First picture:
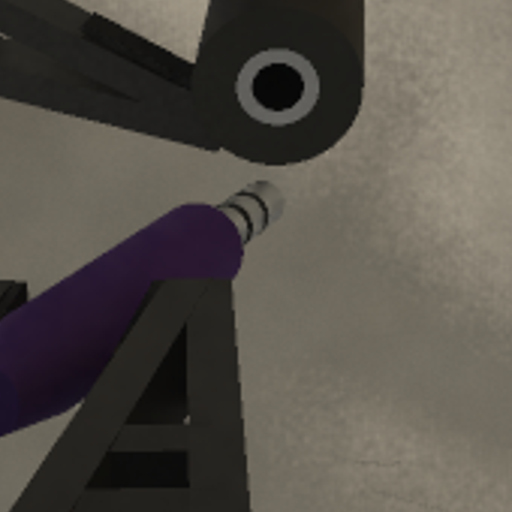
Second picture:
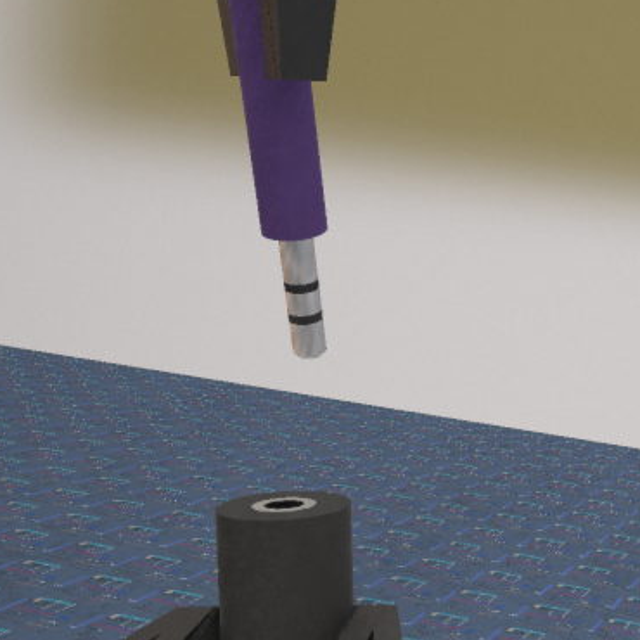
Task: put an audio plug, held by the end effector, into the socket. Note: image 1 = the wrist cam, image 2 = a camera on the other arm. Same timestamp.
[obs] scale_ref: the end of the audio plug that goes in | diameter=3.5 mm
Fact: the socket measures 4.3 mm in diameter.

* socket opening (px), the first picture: (278, 86)
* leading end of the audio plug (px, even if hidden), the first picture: (264, 201)
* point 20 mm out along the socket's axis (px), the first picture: (266, 181)
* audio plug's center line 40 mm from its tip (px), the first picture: (31, 367)
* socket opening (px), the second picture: (284, 504)
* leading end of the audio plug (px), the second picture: (310, 354)
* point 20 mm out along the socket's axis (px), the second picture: (277, 320)
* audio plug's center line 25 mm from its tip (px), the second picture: (281, 124)
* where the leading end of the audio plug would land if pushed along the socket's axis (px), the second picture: (315, 502)
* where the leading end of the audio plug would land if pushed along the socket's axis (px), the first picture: (273, 123)

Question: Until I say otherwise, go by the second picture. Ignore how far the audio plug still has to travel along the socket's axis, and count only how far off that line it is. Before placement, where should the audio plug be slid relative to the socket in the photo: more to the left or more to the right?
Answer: It should be slid more to the left.

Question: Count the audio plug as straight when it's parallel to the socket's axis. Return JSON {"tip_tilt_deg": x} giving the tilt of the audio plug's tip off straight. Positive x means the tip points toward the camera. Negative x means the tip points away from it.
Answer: {"tip_tilt_deg": -18}

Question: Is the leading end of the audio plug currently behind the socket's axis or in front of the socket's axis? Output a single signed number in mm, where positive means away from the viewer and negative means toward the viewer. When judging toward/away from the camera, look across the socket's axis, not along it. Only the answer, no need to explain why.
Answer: 0

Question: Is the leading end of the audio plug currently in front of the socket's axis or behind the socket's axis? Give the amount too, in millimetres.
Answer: 0 mm

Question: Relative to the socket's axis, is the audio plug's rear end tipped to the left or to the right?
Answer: left

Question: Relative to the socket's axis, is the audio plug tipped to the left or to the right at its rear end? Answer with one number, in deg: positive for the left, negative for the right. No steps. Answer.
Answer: 5
